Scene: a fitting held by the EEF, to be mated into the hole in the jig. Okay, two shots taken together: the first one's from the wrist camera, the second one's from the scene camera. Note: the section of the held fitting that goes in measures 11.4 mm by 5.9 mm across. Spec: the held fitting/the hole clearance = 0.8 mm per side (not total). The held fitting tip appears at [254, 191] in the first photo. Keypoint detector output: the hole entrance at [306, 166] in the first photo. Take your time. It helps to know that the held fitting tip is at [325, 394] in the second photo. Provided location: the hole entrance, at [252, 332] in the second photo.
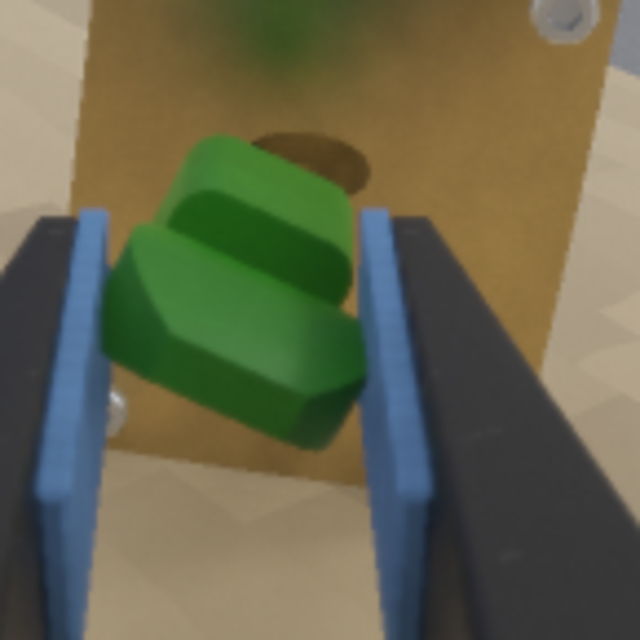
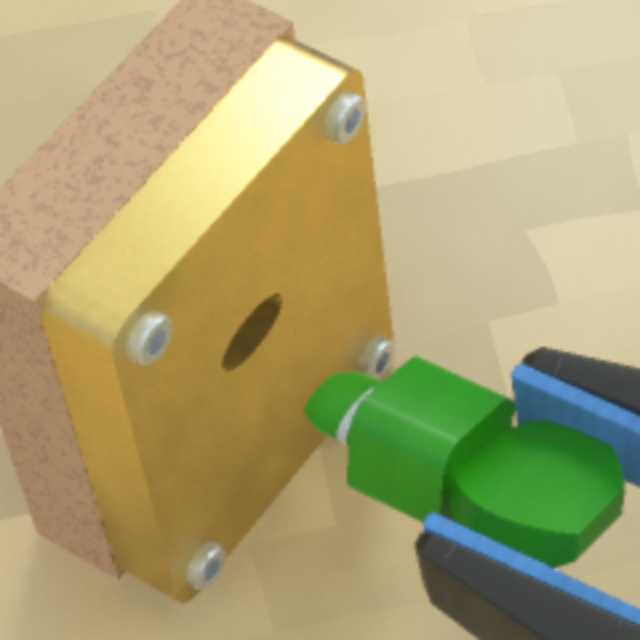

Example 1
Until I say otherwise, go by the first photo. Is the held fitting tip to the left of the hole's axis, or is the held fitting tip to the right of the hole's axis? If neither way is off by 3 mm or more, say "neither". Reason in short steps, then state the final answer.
Tip at [254, 191], hole at [306, 166]
Gap along the axis ≈ 15.2 mm
Pushed straight in, it lands at [265, 128]
Its miss has a component of 46.2 px to the left
Scale that way ≈ 10.0 px/mm
Offset = 46.2 / 10.0 = 4.6 mm
Answer: left

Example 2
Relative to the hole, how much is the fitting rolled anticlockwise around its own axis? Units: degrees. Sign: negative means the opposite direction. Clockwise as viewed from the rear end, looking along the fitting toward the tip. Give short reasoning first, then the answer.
Across its tip, its midline runs from [211, 171] to [297, 212]
Matched to the hole, that would run from [207, 184] to [302, 198]
So it's rolled about 18° clockwise
Answer: -18

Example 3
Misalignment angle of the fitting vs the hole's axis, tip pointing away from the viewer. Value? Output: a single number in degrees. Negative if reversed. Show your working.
Tip at [254, 191]
30 mm back along its center line: [235, 329]
If it were straight, that would be at [227, 353]
The difference has a component of 24.2 px toward the viewer
At about 11.22 px/mm, that's 24.2 / 11.22 = 2.2 mm
Its rear end leans asin(2.2 / 30) = 4° that way, so its tip points away from the viewer
Answer: 4

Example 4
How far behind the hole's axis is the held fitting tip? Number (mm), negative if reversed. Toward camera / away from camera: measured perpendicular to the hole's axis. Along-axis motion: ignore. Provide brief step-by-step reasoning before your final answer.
The first photo: tip at [254, 191], hole at [306, 166]
The second photo: tip at [325, 394], hole at [252, 332]
Let g be the gap along the axis, d the offset away from the first photo's camera, and s the offset to the right in the first photo
s ≈ -4.6 mm
In the first photo it looks 2.8 mm out along the axis: 0.41 g + 0.91 d + 0.03 s = 2.8
In the second photo it looks 11.5 mm out along the axis: 0.91 g + 0.38 d + 0.19 s = 11.5
Solving: g = 15.1 mm, d = -3.6 mm
Answer: -3.6

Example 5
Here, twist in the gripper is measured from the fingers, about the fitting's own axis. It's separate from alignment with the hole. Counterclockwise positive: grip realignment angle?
+26°
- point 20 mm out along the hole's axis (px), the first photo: [297, 255]
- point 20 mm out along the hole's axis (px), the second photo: [380, 400]
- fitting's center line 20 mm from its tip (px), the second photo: [459, 457]
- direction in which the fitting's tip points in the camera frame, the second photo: [-0.84, -0.38, 0.39]
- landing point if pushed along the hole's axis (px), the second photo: [227, 341]
